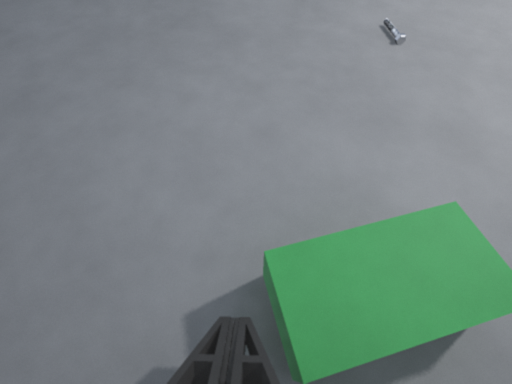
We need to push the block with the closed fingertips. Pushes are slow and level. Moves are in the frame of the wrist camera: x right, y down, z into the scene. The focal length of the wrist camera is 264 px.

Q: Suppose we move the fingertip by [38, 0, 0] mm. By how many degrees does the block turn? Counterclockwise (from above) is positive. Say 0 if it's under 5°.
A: 11
